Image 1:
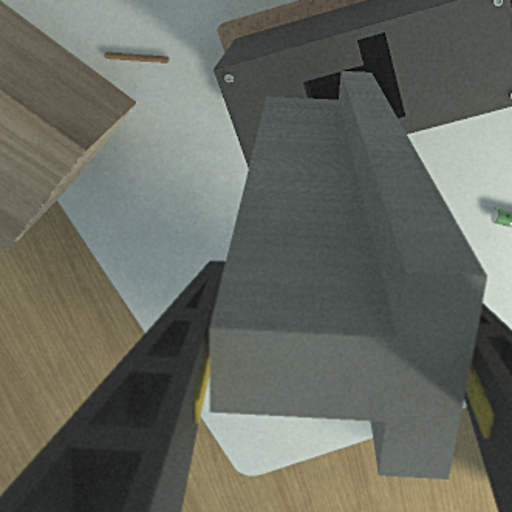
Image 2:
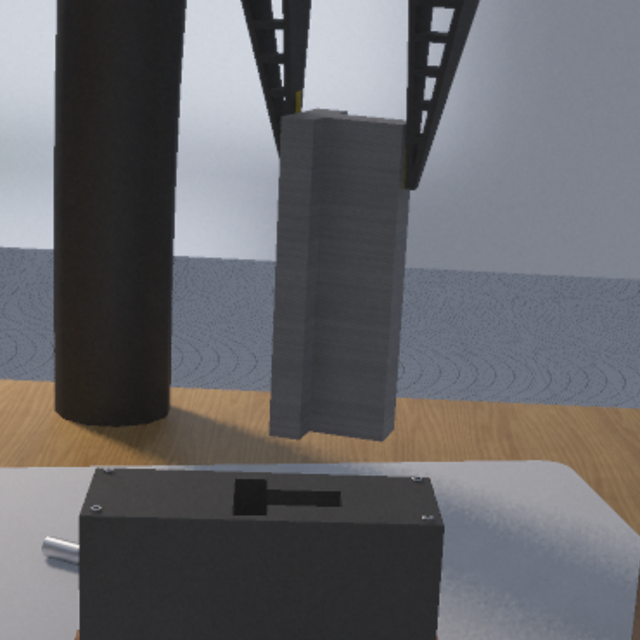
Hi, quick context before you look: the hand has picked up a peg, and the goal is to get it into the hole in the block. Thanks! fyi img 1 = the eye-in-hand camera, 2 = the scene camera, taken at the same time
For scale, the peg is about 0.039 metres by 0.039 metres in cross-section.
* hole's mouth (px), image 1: [351, 87]
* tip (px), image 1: [316, 118]
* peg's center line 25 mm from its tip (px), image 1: [318, 145]
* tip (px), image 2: [337, 428]
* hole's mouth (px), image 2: [287, 497]
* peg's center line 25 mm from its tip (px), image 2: [340, 362]
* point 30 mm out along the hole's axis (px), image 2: [290, 420]
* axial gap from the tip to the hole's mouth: 27.7 mm
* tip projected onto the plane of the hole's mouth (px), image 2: [333, 499]
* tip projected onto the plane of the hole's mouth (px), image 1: [313, 96]
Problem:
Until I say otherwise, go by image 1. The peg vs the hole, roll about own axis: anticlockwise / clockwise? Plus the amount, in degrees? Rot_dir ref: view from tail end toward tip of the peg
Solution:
19° clockwise
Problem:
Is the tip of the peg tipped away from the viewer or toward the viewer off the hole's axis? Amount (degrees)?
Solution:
0°
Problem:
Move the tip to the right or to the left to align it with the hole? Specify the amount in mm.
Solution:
17.1 mm right
